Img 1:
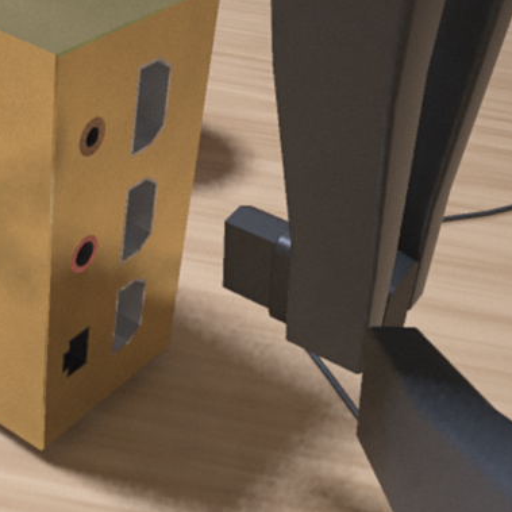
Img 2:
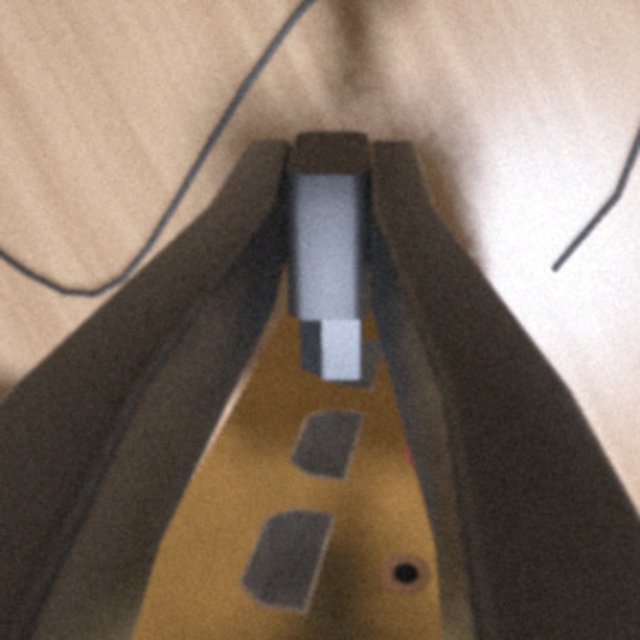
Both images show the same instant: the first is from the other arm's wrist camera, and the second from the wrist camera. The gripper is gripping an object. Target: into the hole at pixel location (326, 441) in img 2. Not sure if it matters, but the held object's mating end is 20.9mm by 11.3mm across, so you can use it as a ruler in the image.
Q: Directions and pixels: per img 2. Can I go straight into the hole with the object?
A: No. Roll the object 10° clockwise, as seen from its rear end. Move the object 1.2 mm left and 9.6 mm away from the camera. Then slide it straight in.

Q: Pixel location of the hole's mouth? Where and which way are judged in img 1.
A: [139, 217]

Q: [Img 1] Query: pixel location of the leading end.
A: [235, 241]

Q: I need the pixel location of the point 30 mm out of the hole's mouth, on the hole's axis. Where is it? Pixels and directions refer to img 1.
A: [236, 265]

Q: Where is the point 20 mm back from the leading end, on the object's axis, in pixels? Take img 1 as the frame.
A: [309, 274]

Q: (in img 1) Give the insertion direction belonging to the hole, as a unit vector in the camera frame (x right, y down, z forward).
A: [-0.79, -0.45, 0.41]

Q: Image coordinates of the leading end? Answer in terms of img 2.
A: [332, 347]

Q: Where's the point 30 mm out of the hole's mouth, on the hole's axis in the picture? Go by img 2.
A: [326, 323]

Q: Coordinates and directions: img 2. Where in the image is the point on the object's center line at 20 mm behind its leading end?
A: [330, 258]

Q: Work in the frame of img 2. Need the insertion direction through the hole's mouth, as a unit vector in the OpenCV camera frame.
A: [-0.01, 0.95, 0.32]

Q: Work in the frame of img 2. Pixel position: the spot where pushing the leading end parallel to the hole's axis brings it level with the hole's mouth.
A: [332, 471]

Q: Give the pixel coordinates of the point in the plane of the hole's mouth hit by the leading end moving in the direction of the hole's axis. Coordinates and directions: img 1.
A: [134, 192]

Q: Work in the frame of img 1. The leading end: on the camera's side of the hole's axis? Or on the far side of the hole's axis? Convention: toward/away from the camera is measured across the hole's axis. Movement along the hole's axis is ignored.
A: camera's side

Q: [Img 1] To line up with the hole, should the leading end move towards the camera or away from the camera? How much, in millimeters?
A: 8.2 mm away

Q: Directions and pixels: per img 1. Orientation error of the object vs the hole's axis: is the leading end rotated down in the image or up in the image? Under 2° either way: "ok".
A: ok

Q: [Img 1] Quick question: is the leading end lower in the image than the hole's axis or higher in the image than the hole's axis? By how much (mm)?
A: 5.1 mm higher

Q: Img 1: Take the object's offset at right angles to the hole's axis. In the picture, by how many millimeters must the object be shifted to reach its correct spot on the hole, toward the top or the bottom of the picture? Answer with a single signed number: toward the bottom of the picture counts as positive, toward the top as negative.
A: +5.1 mm
